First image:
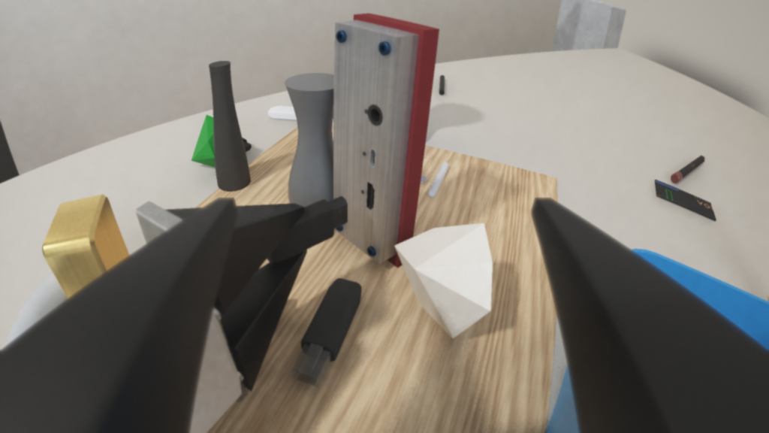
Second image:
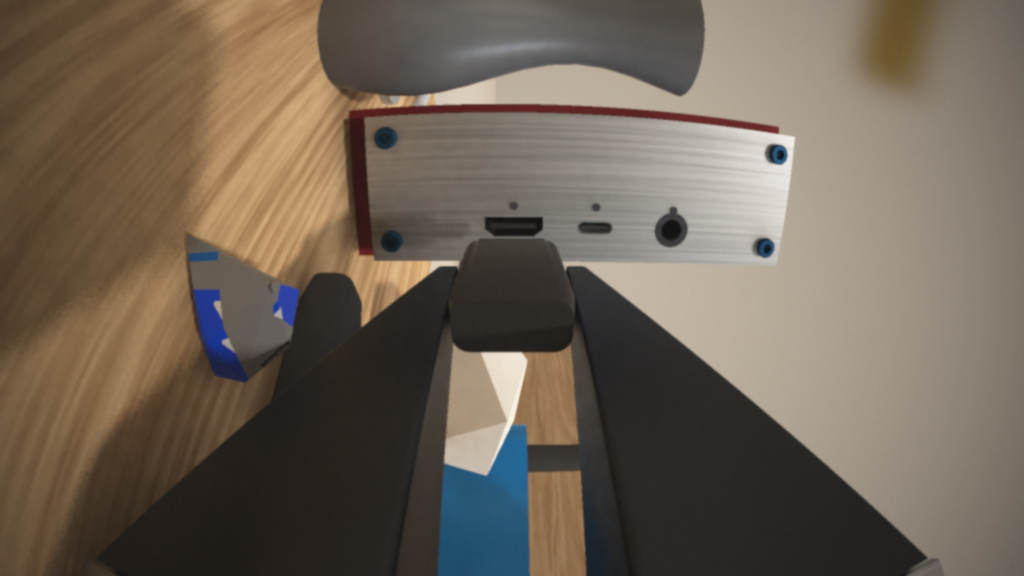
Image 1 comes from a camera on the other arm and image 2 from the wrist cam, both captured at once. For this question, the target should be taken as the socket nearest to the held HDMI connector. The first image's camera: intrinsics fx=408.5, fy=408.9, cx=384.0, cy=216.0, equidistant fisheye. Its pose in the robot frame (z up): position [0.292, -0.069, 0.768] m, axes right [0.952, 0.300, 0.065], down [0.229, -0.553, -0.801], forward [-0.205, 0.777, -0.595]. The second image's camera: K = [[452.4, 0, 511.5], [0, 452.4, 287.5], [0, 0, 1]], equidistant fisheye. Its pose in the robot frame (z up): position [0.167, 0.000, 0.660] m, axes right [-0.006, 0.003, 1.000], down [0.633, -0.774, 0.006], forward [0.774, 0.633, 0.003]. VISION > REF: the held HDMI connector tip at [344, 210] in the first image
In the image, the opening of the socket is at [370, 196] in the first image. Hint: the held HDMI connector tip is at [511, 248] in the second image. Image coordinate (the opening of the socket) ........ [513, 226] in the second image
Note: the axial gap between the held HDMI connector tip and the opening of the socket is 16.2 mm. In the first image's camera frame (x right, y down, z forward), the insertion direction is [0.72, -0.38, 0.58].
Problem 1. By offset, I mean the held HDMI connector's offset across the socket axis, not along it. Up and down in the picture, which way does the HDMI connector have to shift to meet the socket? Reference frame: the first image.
Up
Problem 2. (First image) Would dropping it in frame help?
No
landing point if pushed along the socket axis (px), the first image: [371, 198]
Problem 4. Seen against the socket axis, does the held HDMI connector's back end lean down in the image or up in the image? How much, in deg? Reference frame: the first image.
up, 1 degree
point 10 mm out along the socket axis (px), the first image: [354, 204]
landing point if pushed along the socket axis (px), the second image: [511, 229]
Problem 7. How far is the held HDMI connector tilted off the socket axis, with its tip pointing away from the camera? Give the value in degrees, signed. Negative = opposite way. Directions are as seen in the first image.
-1
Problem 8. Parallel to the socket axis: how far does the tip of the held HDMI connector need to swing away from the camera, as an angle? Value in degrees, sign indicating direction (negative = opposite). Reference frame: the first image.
1
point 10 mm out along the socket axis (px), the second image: [514, 237]
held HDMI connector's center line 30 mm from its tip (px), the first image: [287, 236]
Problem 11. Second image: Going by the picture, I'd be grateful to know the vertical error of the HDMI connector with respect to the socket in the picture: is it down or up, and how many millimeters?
Down, 0.7 mm
